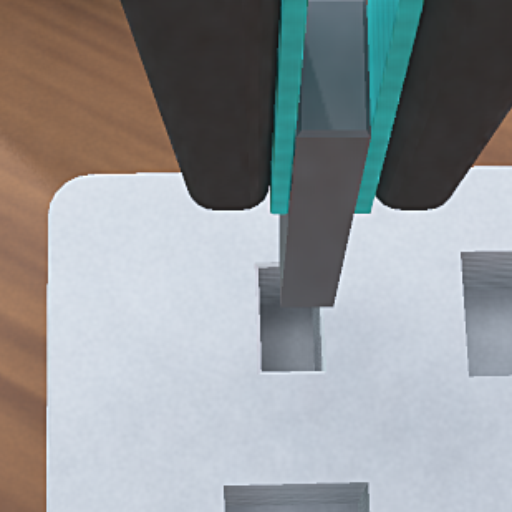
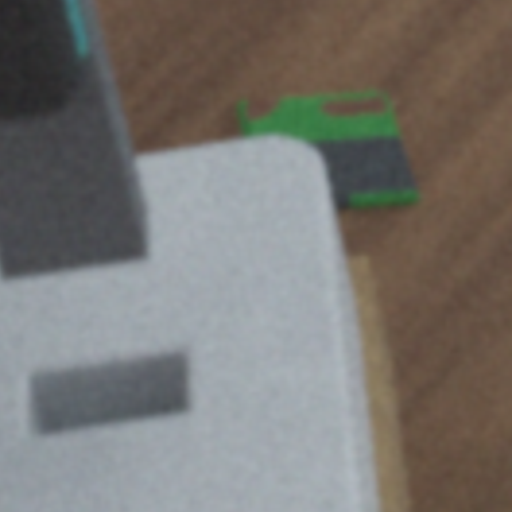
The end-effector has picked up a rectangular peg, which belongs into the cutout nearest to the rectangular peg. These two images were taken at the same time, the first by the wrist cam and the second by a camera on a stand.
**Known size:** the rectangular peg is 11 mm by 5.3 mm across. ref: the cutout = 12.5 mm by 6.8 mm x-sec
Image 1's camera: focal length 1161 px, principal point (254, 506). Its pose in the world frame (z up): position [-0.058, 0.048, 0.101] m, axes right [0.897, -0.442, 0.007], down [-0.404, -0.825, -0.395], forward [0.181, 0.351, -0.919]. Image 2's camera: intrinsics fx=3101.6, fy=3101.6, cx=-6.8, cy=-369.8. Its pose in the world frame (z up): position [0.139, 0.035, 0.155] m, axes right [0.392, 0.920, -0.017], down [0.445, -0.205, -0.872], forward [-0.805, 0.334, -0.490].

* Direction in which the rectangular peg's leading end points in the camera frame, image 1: [-0.01, 0.19, 0.98]
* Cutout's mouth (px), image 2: (106, 389)
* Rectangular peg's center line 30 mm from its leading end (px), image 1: (328, 95)
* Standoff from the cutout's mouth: 15 mm
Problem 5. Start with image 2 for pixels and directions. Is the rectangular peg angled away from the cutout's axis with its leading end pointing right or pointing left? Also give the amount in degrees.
0.0°
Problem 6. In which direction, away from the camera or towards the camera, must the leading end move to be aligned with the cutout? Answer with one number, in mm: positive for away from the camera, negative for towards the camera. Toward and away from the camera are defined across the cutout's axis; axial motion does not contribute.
1
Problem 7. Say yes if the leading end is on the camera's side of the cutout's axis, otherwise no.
Yes
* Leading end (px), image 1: (305, 257)
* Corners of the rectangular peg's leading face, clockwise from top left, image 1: (278, 206), (330, 206), (333, 308), (279, 308)
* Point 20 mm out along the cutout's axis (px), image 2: (49, 187)
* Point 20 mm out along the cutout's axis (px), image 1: (299, 243)
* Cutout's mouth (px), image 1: (290, 317)
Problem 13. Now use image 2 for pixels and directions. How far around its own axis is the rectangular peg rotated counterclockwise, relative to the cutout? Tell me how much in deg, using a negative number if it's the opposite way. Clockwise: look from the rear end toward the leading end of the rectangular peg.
-1.1
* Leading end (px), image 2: (76, 249)
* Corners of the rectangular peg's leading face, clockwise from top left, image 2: (5, 236), (150, 215), (150, 263), (2, 285)
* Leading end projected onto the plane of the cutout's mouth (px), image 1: (298, 309)
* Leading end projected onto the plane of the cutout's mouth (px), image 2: (118, 396)
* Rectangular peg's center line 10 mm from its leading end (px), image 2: (47, 144)
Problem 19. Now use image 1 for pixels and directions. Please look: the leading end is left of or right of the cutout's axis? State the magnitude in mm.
Right, 1 mm
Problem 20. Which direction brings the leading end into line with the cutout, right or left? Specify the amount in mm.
Left, 1 mm
